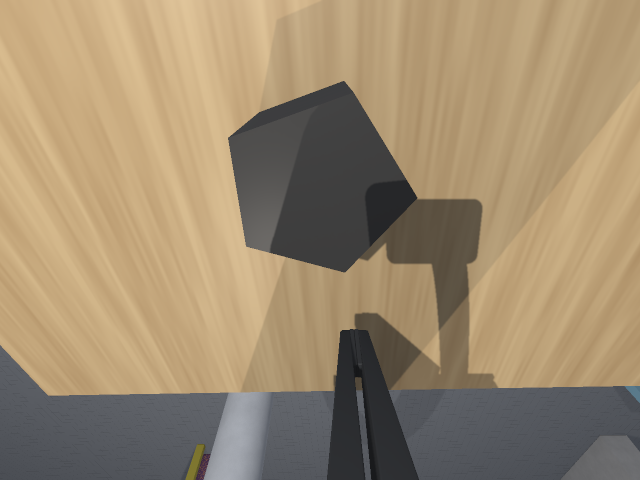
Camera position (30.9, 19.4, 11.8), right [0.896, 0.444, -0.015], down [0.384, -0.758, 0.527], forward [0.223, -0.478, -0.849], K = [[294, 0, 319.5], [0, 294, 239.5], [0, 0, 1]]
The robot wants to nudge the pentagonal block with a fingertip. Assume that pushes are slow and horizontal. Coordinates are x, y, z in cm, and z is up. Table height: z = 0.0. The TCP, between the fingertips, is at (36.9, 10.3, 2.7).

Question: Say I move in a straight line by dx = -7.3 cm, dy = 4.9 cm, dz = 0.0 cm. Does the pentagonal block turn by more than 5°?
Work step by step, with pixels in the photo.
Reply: The push goes from (353, 335) to (231, 171).
In the photo, it goes mostly up.
The center of mass is at (319, 173). Projected to the push's height, it's at (318, 179).
The push's line passes left of the center of mass.
Pushing up, left of the center of mass, turns it clockwise.
Answer: Yes

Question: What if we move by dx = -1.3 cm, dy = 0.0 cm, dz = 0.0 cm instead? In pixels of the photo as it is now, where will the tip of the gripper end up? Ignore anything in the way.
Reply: (327, 325)

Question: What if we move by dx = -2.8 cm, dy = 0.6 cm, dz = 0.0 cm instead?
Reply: (303, 306)

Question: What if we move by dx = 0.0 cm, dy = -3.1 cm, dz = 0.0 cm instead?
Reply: (323, 372)

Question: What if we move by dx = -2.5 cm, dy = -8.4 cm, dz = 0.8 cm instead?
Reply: (238, 424)

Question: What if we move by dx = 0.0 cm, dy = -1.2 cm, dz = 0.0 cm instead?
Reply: (340, 351)

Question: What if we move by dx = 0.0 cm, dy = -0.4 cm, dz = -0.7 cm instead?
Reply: (348, 328)

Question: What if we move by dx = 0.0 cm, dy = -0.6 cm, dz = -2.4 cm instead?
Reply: (344, 307)
